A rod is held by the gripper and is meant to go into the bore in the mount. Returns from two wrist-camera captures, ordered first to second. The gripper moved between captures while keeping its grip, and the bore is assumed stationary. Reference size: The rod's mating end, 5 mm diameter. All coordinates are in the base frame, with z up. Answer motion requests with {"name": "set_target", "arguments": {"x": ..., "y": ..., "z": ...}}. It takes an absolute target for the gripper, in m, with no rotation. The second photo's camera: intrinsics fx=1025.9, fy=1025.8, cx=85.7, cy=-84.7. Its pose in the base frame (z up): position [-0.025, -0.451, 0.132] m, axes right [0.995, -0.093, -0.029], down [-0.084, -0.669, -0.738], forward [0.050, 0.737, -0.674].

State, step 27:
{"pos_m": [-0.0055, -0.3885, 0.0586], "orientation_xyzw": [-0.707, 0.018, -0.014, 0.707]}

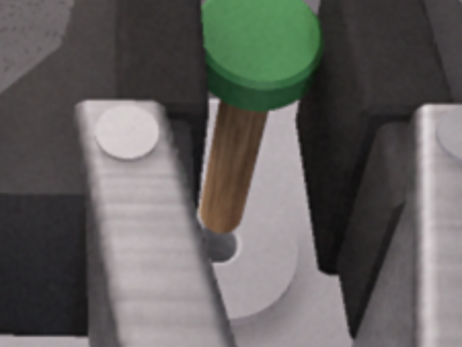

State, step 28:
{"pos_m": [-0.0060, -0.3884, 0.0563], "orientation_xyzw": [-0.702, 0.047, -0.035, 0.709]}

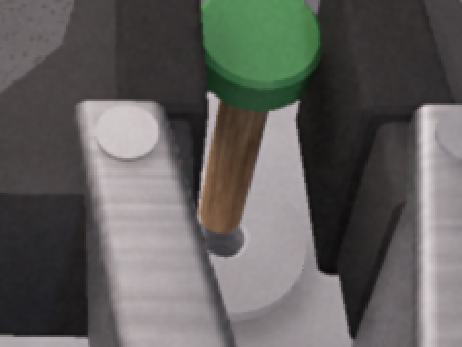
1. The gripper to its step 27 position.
{"name": "set_target", "arguments": {"x": -0.0055, "y": -0.3885, "z": 0.0586}}
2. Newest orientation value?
[-0.702, 0.047, -0.035, 0.709]
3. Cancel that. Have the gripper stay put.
{"name": "set_target", "arguments": {"x": -0.0060, "y": -0.3884, "z": 0.0563}}
